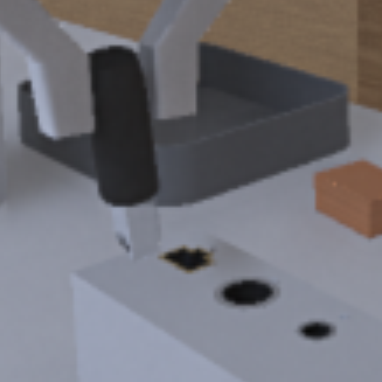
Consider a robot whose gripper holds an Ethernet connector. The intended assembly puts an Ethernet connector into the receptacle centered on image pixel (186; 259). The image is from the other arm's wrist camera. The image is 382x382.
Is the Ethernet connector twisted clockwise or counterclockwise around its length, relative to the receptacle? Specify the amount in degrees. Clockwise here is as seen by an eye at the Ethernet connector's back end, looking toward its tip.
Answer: Can't tell exactly from this view: probably between 19° clockwise and 16° counterclockwise. A closer look or another angle would help.

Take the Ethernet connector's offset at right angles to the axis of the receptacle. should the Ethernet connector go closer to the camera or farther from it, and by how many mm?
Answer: farther from the camera, 6.8 mm

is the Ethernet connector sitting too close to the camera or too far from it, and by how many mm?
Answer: too close to the camera, 6.8 mm

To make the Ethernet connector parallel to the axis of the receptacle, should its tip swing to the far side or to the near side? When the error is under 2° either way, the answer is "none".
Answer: near side

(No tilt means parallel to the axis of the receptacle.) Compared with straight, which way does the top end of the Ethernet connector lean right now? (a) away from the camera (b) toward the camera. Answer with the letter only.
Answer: b

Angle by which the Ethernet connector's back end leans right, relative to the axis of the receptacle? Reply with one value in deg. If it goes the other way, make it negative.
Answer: -5

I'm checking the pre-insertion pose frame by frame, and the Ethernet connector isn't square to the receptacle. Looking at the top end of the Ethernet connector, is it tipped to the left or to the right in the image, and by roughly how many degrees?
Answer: To the left, about 5°

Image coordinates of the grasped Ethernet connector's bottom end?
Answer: (137, 245)

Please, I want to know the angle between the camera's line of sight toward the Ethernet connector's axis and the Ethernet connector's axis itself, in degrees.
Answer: 57

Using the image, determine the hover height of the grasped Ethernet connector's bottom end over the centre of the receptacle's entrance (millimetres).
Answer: 8.0
